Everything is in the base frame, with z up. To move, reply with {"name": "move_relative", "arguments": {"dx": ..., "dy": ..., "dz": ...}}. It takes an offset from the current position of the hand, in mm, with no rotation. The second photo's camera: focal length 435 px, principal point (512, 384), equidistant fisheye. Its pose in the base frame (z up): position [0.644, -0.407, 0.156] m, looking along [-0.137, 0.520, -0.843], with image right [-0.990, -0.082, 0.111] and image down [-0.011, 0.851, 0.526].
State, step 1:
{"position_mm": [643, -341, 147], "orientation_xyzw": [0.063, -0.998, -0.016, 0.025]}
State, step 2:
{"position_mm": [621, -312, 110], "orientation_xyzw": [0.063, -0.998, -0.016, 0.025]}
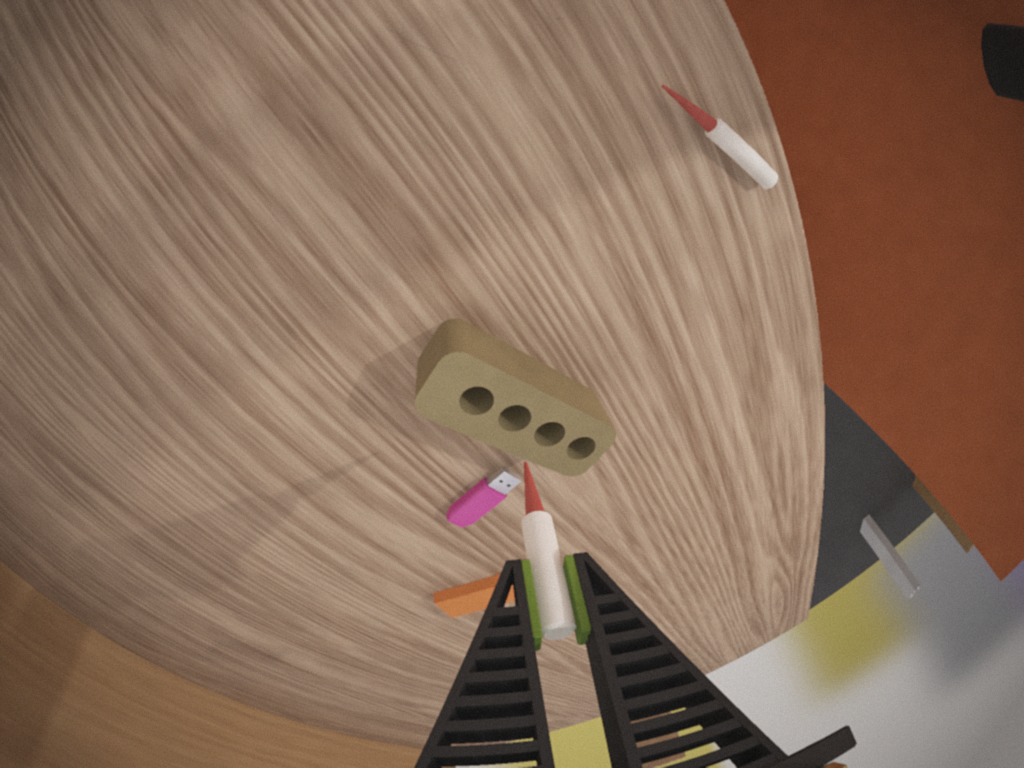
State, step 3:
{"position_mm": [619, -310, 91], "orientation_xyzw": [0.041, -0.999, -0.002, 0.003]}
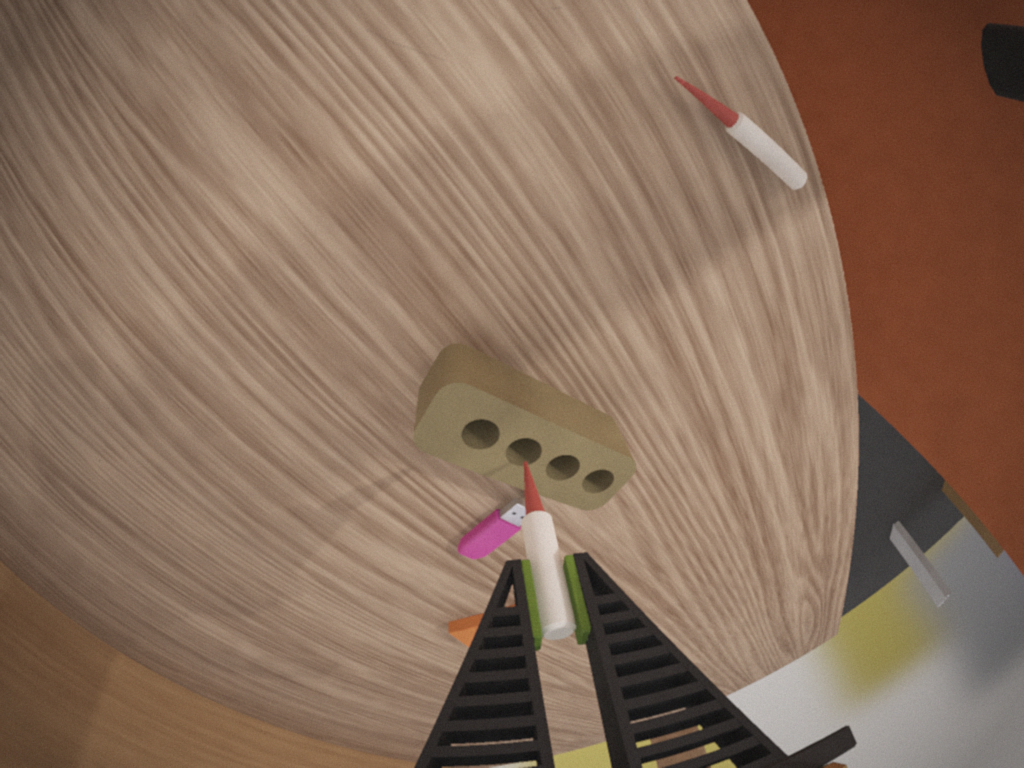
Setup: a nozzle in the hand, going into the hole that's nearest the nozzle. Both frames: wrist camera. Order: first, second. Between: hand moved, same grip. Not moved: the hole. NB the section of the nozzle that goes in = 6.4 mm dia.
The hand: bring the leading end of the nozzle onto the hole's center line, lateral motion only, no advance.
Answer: {"name": "move_relative", "arguments": {"dx": 0, "dy": -2, "dz": 0}}

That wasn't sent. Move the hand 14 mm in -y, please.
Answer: {"name": "move_relative", "arguments": {"dx": 0, "dy": -14, "dz": 0}}

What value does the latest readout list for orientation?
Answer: [0.041, -0.999, -0.002, 0.003]

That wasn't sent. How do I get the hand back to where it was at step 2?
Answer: {"name": "move_relative", "arguments": {"dx": 2, "dy": -2, "dz": 19}}
